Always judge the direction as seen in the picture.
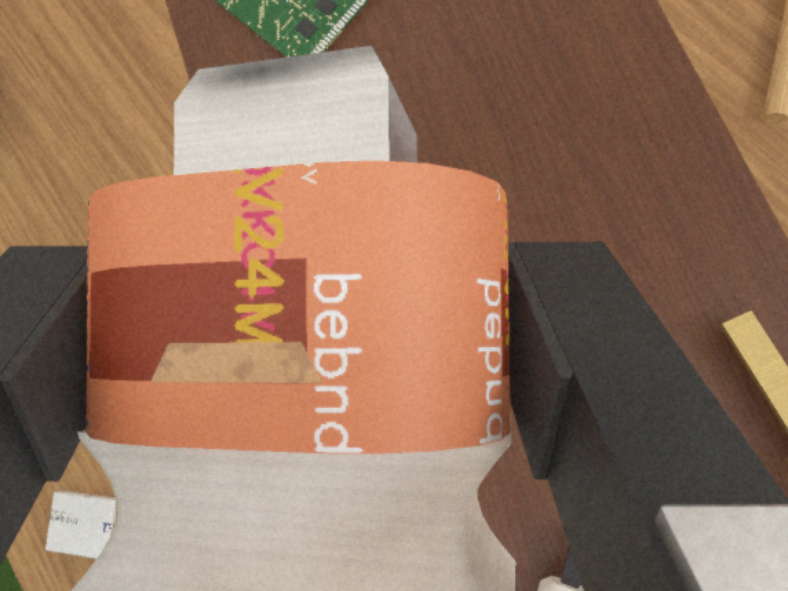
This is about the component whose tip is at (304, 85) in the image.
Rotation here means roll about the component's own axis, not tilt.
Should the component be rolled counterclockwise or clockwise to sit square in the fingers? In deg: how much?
Clockwise, 14 deg
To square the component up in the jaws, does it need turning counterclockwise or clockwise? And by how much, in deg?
Clockwise, 14 deg
